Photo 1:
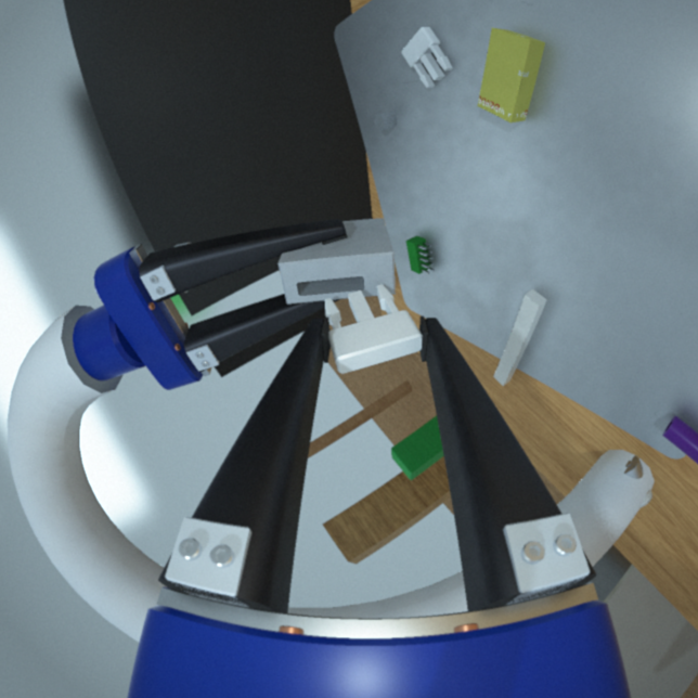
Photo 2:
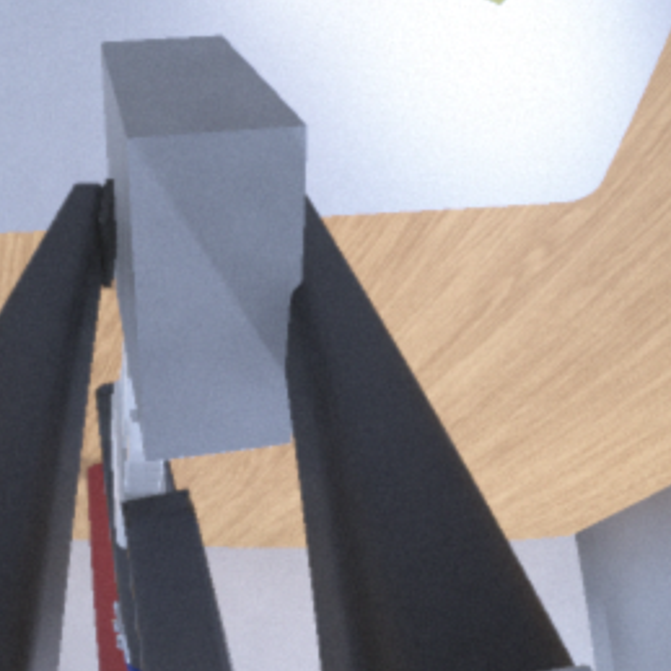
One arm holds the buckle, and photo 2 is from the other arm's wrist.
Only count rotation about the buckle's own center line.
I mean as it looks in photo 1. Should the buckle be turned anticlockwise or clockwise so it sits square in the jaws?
Clockwise
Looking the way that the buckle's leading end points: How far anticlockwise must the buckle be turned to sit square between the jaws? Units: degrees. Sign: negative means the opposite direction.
-5.8
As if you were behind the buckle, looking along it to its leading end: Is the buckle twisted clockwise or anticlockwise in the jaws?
Anticlockwise
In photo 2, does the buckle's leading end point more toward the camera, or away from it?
Toward
